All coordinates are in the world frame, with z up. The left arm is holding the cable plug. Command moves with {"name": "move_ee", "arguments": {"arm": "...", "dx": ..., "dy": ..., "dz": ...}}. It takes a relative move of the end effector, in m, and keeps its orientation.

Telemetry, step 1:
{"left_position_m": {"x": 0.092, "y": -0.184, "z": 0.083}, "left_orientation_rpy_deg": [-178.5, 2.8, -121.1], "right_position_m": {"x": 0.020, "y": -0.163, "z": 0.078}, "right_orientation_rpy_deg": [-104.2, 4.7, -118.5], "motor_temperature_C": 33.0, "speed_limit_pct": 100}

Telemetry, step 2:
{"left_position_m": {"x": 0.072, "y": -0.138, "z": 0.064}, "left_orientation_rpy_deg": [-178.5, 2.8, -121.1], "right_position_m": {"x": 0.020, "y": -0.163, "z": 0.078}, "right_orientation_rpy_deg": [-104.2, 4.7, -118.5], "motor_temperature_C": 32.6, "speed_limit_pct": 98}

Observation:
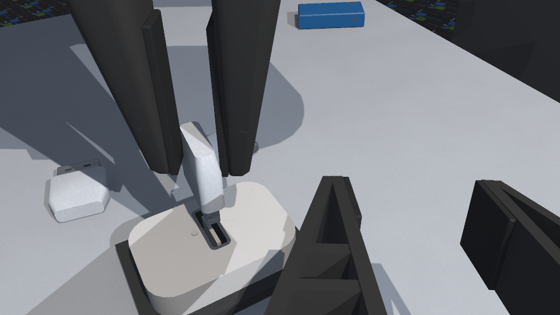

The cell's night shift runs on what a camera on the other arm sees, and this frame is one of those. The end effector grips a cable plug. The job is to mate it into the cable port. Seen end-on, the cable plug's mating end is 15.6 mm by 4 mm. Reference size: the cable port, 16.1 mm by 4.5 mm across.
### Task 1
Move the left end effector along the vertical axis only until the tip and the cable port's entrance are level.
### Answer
{"name": "move_ee", "arguments": {"arm": "left", "dx": 0.000, "dy": 0.000, "dz": -0.004}}
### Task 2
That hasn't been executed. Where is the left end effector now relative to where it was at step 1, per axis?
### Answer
{"x": -0.020, "y": 0.046, "z": -0.019}
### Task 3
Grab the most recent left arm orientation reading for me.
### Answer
[-178.5, 2.8, -121.1]
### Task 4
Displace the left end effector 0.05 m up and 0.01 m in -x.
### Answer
{"name": "move_ee", "arguments": {"arm": "left", "dx": -0.010, "dy": 0.000, "dz": 0.050}}
